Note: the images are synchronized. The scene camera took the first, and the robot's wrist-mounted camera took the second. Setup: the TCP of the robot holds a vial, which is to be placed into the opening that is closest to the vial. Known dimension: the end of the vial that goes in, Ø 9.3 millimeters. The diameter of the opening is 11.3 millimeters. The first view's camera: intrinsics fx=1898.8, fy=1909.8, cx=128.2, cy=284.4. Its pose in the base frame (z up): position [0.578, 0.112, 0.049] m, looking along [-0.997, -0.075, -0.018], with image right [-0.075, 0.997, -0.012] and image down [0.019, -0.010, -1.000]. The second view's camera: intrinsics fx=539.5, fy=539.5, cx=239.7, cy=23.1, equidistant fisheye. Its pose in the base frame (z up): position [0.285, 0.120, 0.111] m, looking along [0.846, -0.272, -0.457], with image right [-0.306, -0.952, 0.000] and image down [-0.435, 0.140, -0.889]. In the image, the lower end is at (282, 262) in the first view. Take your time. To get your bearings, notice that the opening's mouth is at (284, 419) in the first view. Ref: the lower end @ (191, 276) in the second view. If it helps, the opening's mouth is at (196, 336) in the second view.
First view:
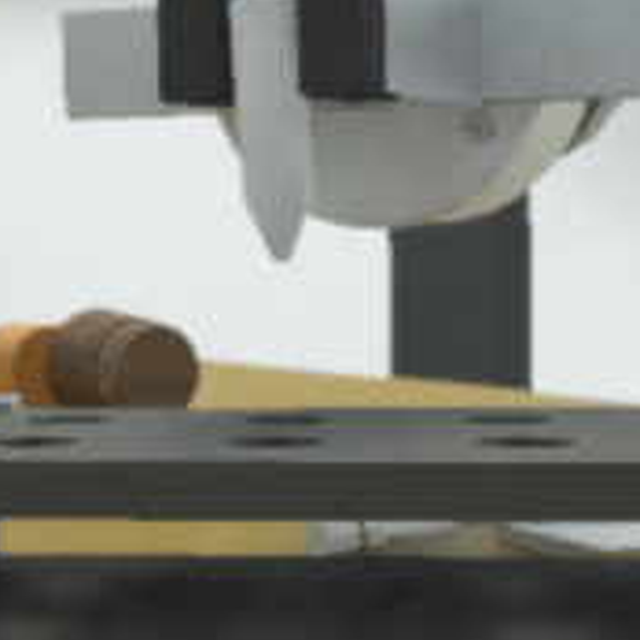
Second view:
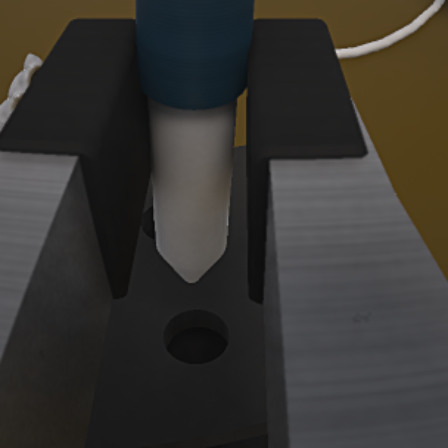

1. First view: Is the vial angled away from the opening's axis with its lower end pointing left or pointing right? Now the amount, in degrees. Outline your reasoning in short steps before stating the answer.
Lower end at (282, 262)
30 mm back along its center line: (267, 31)
If it were straight, that would be at (279, 29)
The difference has a component of 12.9 px left
At about 7.72 px/mm, that's 12.9 / 7.72 = 1.7 mm
Its top leans asin(1.7 / 30) = 3° that way, so its lower end points right
So: Right, 3°
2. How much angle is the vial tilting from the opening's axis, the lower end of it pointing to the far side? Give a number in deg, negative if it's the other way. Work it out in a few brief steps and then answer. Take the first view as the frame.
If it were straight, the vial would be seen about 90° from end-on
It's seen about 91° from end-on
Its top leans 91 - 90 = 1° to the far side, so its lower end points to the near side
So: -1
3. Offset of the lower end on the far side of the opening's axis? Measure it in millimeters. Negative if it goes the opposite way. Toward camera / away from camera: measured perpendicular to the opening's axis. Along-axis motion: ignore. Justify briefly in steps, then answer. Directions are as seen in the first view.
The first view: lower end at (282, 262), opening at (284, 419)
The second view: lower end at (191, 276), opening at (196, 336)
Let g be the gap along the axis, d the offset away from the first view's camera, and s the offset to the right in the first view
s ≈ -0.1 mm
In the first view it looks 20.3 mm out along the axis: 1.0 g + 0.09 d = 20.3
In the second view it looks 8.7 mm out along the axis: 0.5 g - 0.86 d - 0.13 s = 8.7
Solving: g = 20.2 mm, d = 1.6 mm
So: 1.6
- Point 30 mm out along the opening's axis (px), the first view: (282, 186)
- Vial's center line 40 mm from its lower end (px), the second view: (194, 26)
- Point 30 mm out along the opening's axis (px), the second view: (183, 224)
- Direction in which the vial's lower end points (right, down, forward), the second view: [-0.06, 0.88, 0.47]
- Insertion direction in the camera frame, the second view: [0.00, 0.89, 0.46]
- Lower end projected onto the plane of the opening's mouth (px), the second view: (199, 343)
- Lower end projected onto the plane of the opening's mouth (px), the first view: (283, 418)
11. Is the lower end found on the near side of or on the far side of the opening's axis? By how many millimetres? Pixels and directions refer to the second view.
Near side, 1.5 mm
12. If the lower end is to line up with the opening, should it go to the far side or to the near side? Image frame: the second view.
Far side
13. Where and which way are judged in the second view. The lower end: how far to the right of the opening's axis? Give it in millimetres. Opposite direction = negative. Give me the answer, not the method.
0.3
